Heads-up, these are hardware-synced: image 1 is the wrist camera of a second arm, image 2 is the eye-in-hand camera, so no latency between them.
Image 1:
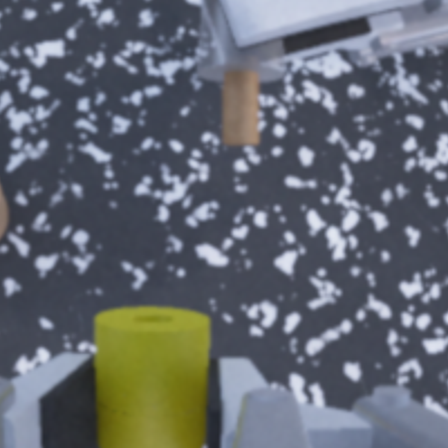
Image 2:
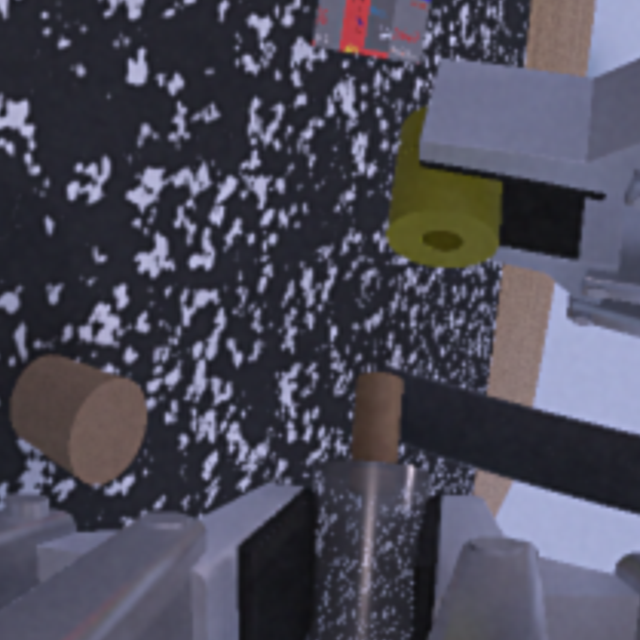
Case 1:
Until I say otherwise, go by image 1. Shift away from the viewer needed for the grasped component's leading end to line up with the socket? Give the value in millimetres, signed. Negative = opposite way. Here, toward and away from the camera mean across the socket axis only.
-6.5
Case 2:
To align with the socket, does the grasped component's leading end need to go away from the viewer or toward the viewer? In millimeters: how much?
6.5 mm toward
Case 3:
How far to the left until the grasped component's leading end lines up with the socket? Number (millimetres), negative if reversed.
14.9
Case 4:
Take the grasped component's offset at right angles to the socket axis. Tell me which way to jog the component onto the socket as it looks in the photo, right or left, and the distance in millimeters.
Left, 14.9 millimeters
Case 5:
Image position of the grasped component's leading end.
[240, 144]
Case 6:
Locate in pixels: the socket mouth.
[152, 318]
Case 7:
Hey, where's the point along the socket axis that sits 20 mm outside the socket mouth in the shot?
[154, 203]
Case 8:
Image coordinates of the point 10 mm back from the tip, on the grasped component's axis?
[240, 91]
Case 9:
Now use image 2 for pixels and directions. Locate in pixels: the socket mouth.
[442, 241]
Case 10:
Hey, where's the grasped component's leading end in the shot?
[379, 379]
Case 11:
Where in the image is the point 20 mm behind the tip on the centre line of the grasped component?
[369, 520]
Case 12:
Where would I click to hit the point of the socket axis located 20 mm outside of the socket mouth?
[432, 345]
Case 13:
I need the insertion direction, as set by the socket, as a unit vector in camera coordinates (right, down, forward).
[0.09, -0.93, 0.36]
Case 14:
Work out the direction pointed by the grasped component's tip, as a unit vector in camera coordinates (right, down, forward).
[0.05, -0.94, 0.34]
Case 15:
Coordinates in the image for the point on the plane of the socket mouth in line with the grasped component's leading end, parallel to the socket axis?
[403, 192]
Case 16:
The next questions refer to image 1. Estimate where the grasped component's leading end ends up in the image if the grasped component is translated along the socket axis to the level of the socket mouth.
[234, 313]
